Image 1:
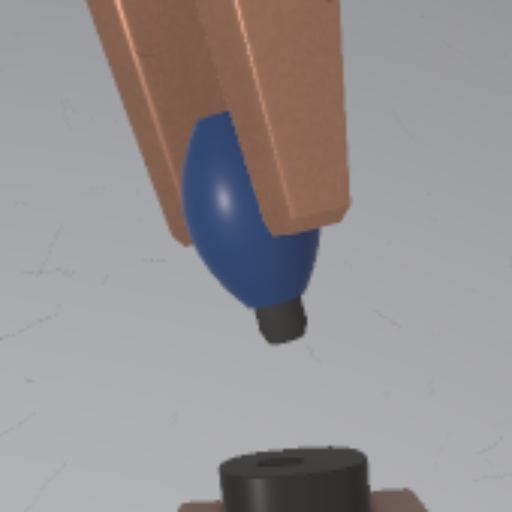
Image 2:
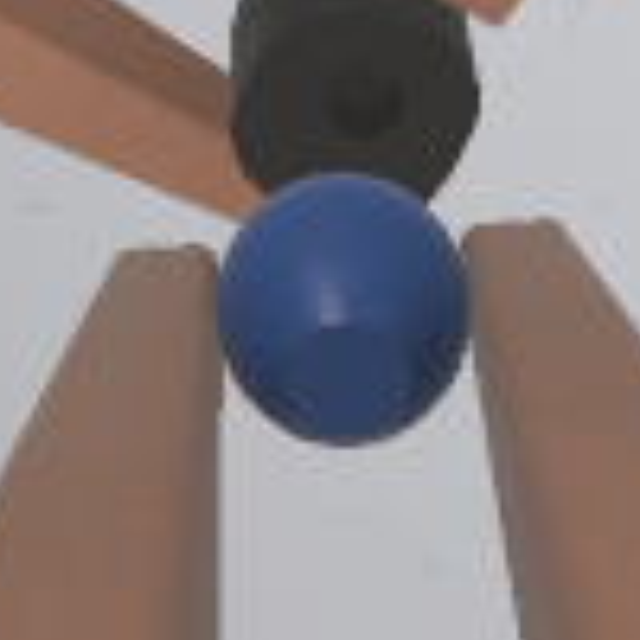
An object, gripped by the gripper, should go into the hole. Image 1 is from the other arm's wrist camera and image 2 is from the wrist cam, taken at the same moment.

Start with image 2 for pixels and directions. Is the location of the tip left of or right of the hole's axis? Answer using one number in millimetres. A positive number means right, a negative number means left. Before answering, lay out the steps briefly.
Tip at (337, 222), hole at (364, 102)
Gap along the axis ≈ 15.8 mm
Pushed straight in, it lands at (329, 113)
Its miss has a component of 36.2 px left
Scale that way ≈ 13.02 px/mm
Offset = 36.2 / 13.02 = 2.8 mm
So: -2.8
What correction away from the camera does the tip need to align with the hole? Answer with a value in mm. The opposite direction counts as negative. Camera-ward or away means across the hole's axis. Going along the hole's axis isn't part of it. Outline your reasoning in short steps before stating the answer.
Image 2: tip at (337, 222), hole at (364, 102)
Image 1: tip at (287, 338), hole at (279, 462)
Let g be the gap along the axis, d the offset away from image 2's camera, and s the offset to the right in image 2
s ≈ -2.8 mm
In image 2 it looks 8.2 mm out along the axis: 0.48 g + 0.88 d + 0.01 s = 8.2
In image 1 it looks 15.1 mm out along the axis: 0.98 g + 0.11 d + 0.16 s = 15.1
Solving: g = 15.8 mm, d = 0.7 mm
So: -0.7
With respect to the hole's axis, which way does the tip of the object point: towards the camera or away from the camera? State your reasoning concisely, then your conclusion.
If it were straight, the object would be seen about 32° from end-on
It's seen about 19° from end-on
Its rear end leans 32 - 19 = 13° towards the camera, so its tip points away from the camera
So: away
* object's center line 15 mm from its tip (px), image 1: (255, 222)
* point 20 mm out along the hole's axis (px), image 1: (267, 305)
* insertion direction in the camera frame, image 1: [0.07, 0.98, 0.16]
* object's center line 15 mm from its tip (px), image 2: (342, 296)
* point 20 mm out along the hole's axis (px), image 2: (378, 241)
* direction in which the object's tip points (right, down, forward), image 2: [-0.08, -0.28, 0.96]
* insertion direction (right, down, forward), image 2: [-0.09, -0.49, 0.87]
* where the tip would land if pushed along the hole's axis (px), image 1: (297, 463)
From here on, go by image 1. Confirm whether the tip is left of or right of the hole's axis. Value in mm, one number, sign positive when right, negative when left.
+2.2
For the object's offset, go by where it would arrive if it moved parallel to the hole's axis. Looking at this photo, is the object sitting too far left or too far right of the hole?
It's sitting too far right.
